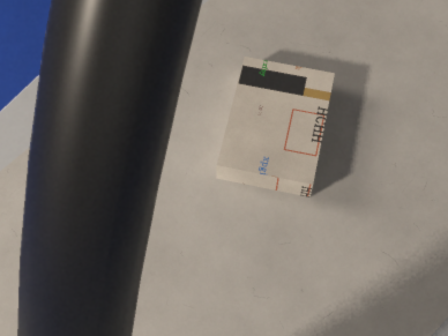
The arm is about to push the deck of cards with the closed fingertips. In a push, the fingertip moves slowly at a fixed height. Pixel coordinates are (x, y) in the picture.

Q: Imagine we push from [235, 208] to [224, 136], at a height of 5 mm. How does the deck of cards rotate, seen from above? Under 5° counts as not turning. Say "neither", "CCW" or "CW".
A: CW
